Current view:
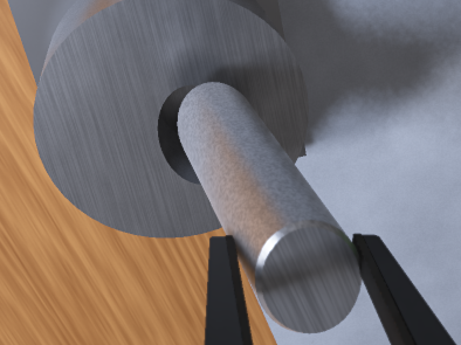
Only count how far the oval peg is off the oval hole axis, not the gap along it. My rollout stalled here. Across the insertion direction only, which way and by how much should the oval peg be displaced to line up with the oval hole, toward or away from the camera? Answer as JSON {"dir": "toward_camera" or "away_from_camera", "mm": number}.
{"dir": "away_from_camera", "mm": 6.9}
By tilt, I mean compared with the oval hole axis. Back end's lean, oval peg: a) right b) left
a
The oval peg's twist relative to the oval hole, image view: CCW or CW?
CCW
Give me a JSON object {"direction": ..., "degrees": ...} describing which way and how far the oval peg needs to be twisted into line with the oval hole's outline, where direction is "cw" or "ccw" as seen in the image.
{"direction": "cw", "degrees": 11}
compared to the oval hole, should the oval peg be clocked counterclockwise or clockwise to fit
clockwise
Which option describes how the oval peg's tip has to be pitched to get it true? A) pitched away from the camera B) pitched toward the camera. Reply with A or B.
A
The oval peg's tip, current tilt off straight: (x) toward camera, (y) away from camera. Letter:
x
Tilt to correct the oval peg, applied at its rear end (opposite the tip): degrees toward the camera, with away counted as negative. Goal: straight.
7°
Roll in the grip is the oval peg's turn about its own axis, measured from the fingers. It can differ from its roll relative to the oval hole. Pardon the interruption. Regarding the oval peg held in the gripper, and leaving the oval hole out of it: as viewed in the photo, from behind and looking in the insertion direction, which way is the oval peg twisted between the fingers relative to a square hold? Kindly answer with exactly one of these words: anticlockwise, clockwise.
anticlockwise
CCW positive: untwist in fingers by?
-23°
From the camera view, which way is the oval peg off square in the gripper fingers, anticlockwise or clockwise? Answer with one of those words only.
anticlockwise
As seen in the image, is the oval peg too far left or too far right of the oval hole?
Too far right
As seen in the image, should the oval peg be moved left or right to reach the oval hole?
Left
